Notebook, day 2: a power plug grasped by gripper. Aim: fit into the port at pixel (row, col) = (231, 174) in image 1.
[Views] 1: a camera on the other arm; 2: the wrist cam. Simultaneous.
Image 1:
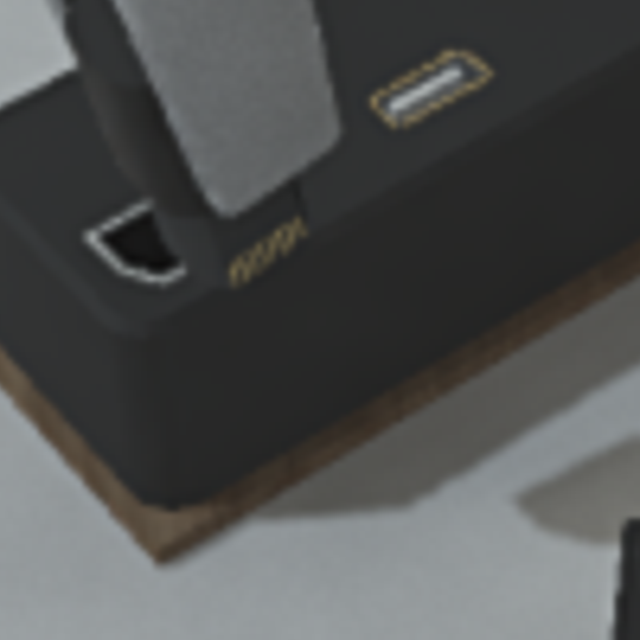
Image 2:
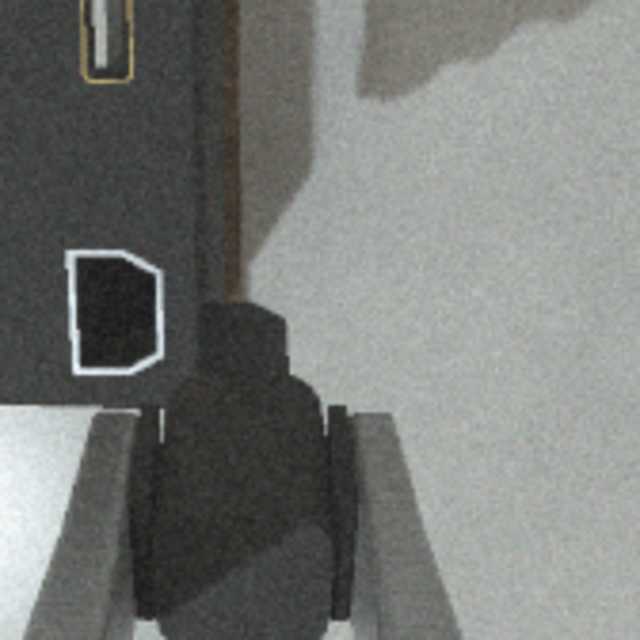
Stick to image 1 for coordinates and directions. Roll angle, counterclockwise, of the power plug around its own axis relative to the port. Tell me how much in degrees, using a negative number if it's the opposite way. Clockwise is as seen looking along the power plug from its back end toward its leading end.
-1
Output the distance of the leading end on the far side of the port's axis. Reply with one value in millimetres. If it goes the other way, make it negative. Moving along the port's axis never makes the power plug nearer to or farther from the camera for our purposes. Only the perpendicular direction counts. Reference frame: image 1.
-14.0
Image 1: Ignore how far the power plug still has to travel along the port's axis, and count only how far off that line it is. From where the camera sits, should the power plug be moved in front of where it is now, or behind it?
behind
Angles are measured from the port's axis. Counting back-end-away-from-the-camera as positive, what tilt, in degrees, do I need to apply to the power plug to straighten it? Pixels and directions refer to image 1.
8 degrees
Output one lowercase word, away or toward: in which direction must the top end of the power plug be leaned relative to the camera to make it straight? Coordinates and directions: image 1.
away
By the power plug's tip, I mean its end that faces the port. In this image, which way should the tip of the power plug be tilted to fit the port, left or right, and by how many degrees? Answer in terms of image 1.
Left, 8 degrees
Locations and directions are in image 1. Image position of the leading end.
(245, 236)
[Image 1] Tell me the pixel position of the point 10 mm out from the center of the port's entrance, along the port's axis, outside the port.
(164, 165)
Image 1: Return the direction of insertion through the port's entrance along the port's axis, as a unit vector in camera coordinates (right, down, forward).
[0.12, 0.74, 0.66]
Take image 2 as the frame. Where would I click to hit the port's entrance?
(116, 313)
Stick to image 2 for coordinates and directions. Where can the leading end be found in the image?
(243, 355)
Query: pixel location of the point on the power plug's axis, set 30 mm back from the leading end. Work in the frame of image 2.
(243, 534)
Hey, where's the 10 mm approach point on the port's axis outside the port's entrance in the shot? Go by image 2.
(102, 342)
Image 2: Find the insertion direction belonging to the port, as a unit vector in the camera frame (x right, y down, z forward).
[0.03, -0.24, 0.97]
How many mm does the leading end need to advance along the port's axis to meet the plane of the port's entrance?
12.2 mm
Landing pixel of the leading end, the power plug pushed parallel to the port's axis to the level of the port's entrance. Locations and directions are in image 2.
(249, 318)
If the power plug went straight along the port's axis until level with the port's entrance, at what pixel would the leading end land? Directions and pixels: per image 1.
(256, 318)
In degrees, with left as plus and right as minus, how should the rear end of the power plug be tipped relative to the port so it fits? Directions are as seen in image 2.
+6°
